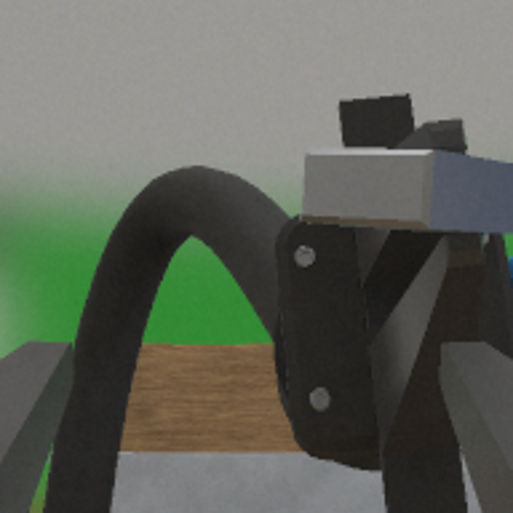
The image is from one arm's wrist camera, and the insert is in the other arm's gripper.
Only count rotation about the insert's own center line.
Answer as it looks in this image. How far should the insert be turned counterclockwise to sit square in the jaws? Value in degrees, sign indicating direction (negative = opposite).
17
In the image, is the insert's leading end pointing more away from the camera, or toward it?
toward
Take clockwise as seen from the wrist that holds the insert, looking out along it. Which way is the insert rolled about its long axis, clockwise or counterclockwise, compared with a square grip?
counterclockwise
